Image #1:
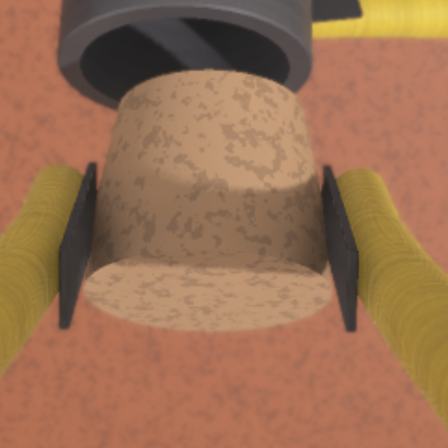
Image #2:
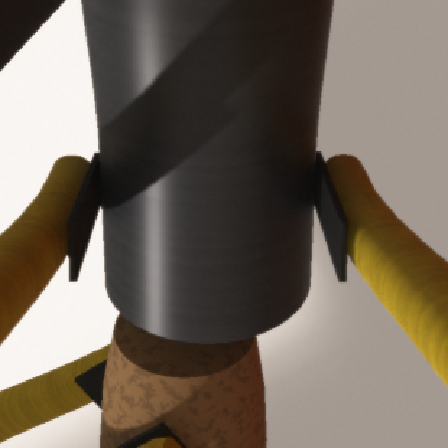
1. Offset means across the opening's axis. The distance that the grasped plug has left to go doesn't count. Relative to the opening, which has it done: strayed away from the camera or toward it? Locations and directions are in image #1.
toward
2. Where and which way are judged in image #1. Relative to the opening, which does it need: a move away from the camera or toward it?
away
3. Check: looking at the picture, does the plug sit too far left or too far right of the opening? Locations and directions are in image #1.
Too far right
